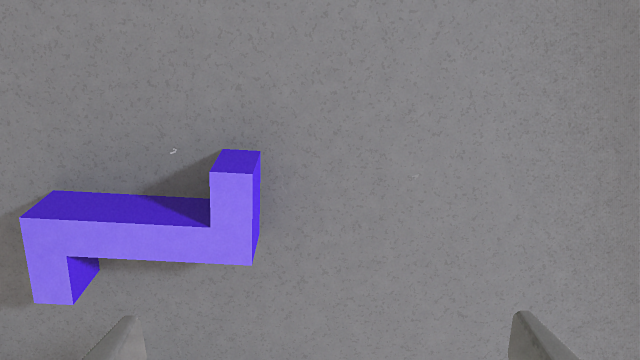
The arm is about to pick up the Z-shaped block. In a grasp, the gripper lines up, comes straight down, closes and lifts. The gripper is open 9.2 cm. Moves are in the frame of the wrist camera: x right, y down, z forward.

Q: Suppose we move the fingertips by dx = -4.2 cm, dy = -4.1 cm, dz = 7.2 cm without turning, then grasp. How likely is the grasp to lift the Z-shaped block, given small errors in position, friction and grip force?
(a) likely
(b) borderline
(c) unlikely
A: b

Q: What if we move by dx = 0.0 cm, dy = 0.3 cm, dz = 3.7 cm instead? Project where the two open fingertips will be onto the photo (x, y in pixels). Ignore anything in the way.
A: [183, 313] and [467, 309]

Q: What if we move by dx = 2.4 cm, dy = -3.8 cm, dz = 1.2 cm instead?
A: [244, 187] and [579, 182]

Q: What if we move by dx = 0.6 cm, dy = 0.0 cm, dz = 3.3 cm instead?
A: [199, 306] and [490, 302]

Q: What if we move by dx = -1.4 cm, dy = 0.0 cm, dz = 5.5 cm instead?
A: [156, 290] and [412, 286]

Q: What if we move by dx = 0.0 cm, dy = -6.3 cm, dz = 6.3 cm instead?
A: [201, 119] and [447, 115]
